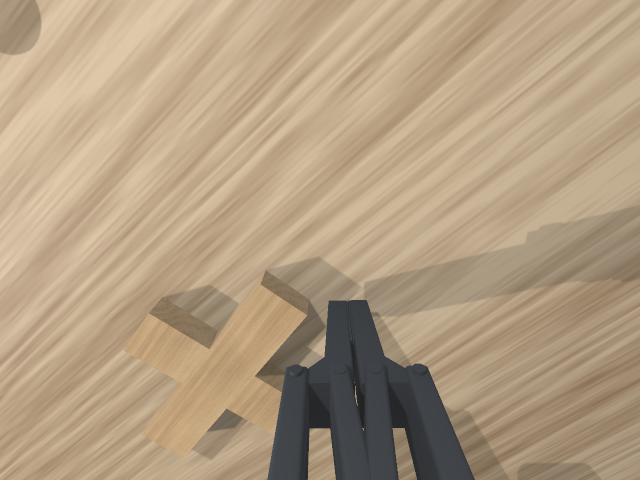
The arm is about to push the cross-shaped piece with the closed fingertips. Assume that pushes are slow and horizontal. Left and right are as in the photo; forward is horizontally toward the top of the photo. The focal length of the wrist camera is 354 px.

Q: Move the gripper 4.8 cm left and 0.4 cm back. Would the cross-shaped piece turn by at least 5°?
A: Yes.

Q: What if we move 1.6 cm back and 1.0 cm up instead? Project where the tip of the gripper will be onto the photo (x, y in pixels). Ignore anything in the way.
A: (347, 358)

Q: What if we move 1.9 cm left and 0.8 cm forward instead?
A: (308, 303)
